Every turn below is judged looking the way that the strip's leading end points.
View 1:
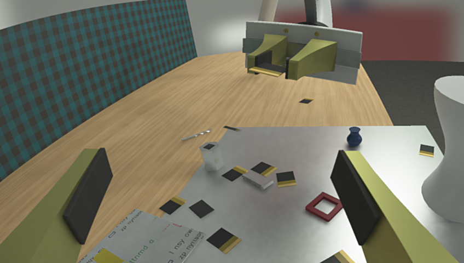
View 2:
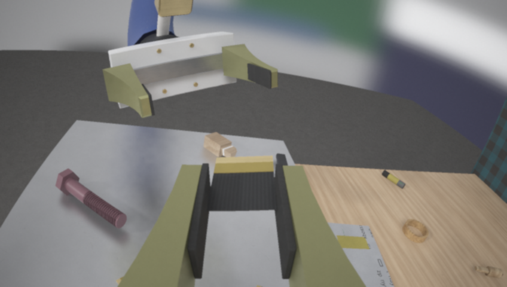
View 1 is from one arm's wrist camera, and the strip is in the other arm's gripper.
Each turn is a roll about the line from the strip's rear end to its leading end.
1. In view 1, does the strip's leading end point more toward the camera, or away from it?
Toward

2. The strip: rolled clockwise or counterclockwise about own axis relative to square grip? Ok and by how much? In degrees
Counterclockwise, 5 degrees
